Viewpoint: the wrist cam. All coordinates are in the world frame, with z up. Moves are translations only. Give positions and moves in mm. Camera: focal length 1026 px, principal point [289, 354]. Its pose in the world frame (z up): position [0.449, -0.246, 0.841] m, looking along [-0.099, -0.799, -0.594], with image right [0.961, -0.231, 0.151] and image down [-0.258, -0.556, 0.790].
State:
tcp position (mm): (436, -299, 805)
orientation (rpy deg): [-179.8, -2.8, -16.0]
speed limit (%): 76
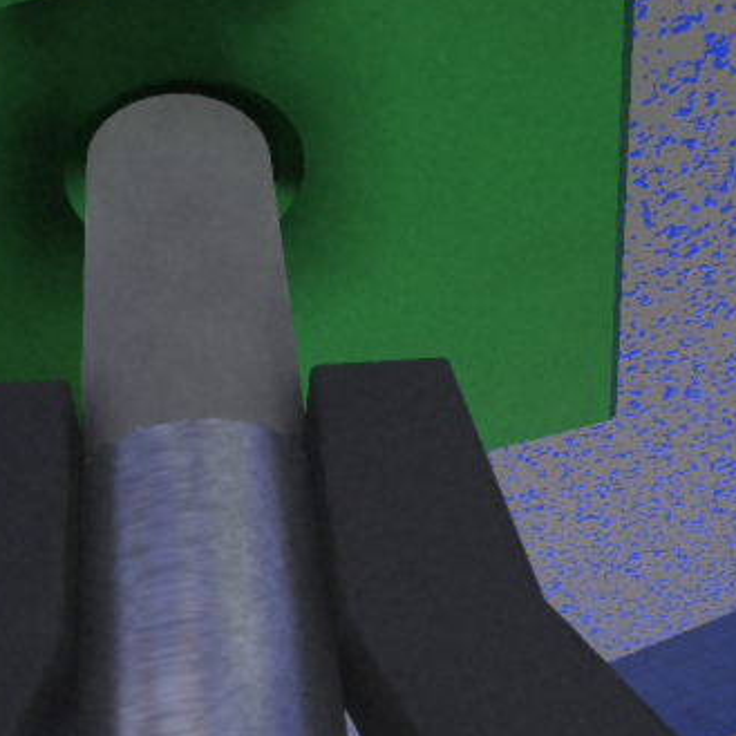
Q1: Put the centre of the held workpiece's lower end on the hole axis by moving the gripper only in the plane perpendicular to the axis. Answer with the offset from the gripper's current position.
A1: (0, -2, 0)

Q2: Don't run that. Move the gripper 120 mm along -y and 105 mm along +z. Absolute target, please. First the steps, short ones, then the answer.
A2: Now at (436, -299, 805)
Move by (0, -120, 105)
x: 436 + 0 = 436
y: -299 - 120 = -419
z: 805 + 105 = 910
Answer: (436, -419, 910)

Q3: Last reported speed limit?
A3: 76%
